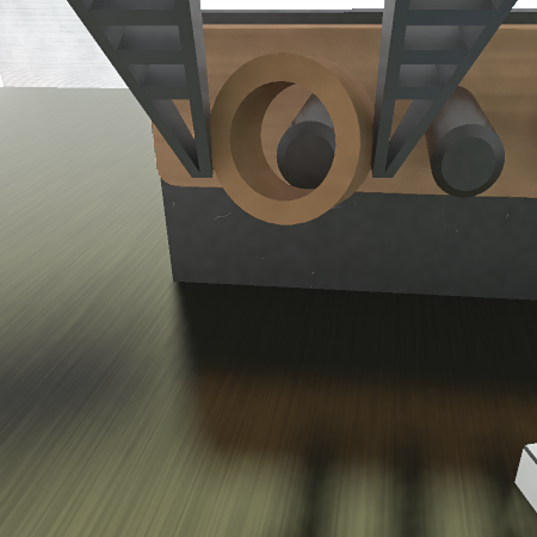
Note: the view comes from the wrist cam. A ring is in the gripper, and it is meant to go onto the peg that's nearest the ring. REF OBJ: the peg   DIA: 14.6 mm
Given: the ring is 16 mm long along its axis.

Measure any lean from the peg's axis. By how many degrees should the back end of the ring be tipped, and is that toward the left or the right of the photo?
11°, toward the right.

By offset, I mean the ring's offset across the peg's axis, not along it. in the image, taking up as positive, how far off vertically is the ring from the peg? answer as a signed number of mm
+5 mm

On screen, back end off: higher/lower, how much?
Higher, 8°
